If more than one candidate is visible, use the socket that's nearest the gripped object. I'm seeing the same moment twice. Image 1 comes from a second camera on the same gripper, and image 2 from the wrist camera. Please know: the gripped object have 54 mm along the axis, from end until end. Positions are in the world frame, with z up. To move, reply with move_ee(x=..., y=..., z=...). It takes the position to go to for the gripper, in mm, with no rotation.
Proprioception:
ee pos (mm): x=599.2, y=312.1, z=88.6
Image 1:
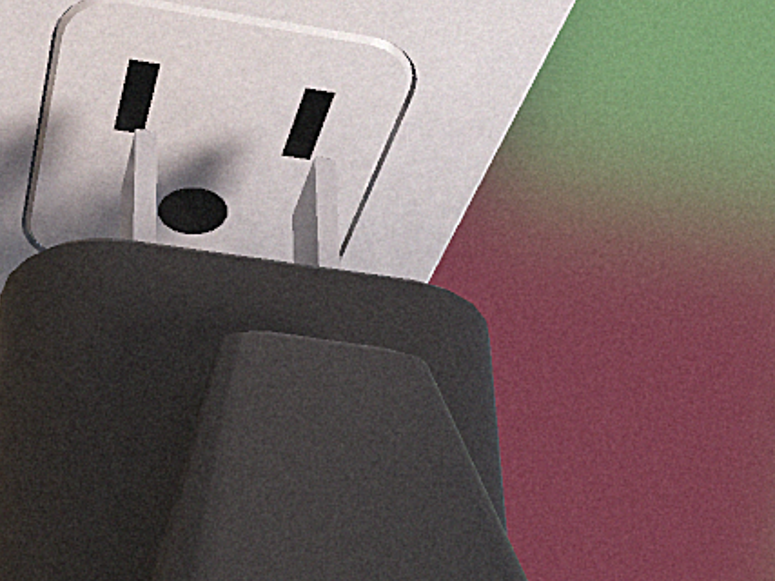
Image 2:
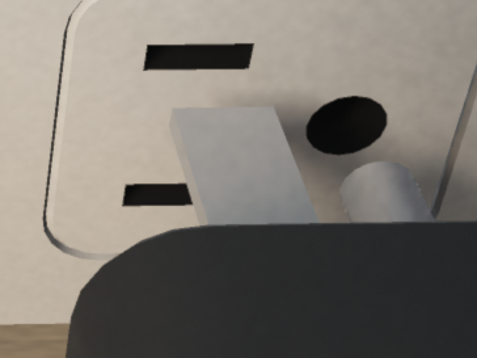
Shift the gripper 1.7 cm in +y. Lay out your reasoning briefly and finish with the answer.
Now at x=599.2, y=312.1, z=88.6
Move by x=0.0, y=17.0, z=0.0
x: 599.2 + 0.0 = 599.2
y: 312.1 + 17.0 = 329.1
z: 88.6 + 0.0 = 88.6
Answer: move_ee(x=599.2, y=329.1, z=88.6)
